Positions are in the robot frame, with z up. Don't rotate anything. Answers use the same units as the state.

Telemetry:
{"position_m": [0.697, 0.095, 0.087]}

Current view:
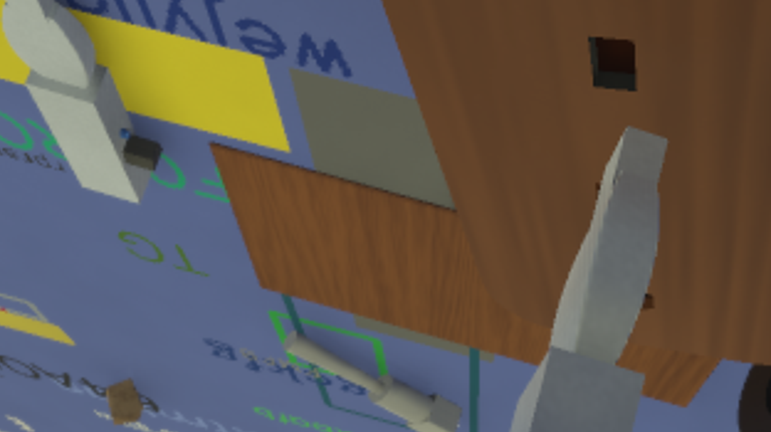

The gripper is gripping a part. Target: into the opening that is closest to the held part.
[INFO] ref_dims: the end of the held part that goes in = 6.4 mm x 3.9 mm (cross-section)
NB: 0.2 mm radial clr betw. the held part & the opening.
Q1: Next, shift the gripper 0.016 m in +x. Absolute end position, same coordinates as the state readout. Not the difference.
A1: [0.713, 0.095, 0.087]
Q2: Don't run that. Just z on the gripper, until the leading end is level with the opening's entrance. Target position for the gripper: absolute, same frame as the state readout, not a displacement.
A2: [0.697, 0.095, 0.078]
